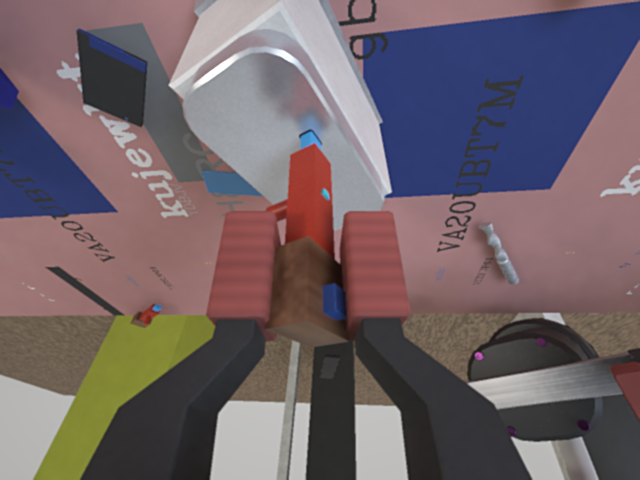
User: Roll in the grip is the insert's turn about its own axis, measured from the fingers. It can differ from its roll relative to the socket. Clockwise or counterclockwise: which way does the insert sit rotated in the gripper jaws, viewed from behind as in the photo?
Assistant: Counterclockwise
